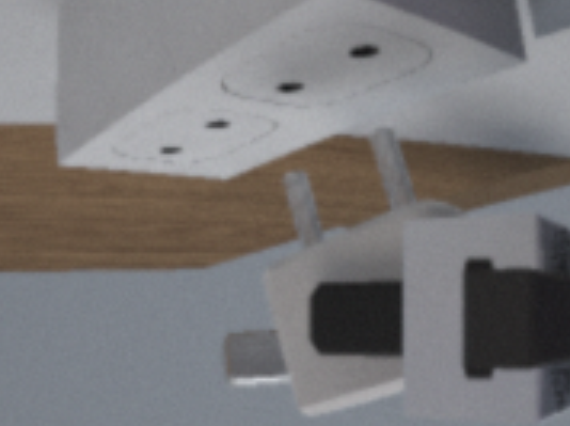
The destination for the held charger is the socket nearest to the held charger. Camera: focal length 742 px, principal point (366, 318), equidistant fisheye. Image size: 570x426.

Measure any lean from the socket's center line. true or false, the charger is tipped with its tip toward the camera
false

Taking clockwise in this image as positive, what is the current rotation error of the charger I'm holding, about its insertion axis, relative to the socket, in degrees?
+14°

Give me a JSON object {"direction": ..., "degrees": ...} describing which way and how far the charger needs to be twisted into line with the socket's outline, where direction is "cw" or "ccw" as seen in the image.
{"direction": "ccw", "degrees": 14}

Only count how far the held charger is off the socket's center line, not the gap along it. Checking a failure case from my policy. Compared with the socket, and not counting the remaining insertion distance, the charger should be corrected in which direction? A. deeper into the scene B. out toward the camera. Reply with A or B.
B

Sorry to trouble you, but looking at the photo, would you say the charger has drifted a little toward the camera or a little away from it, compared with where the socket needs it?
away

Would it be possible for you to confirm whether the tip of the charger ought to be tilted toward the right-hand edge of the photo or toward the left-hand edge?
It ought to be tilted toward the right-hand edge.

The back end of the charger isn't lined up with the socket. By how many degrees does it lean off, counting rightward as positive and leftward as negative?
+10°

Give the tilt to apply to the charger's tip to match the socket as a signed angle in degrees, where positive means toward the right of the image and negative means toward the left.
+10°
